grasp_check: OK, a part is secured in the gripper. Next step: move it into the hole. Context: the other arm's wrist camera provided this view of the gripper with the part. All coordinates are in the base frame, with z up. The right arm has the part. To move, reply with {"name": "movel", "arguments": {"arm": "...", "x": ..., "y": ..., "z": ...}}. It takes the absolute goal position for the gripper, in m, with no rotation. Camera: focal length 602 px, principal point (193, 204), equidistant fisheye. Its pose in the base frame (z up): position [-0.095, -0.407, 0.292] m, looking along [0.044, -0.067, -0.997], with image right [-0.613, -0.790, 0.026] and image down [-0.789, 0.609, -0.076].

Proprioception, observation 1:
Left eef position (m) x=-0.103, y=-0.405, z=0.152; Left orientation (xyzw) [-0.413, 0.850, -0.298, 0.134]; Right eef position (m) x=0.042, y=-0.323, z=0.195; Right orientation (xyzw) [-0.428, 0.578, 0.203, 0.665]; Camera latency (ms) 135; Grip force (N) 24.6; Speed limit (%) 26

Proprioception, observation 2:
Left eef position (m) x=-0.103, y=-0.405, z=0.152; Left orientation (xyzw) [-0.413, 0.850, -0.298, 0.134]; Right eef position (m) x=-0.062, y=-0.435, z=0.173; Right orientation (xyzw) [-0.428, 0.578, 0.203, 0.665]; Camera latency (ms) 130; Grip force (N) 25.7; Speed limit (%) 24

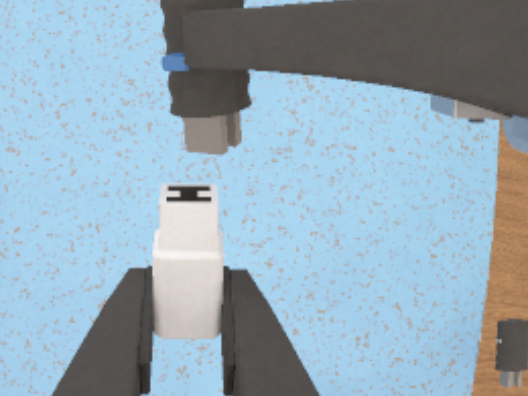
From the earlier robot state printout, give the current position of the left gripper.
x=-0.103, y=-0.405, z=0.152
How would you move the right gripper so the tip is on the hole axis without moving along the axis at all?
{"name": "movel", "arguments": {"arm": "right", "x": -0.062, "y": -0.428, "z": 0.180}}
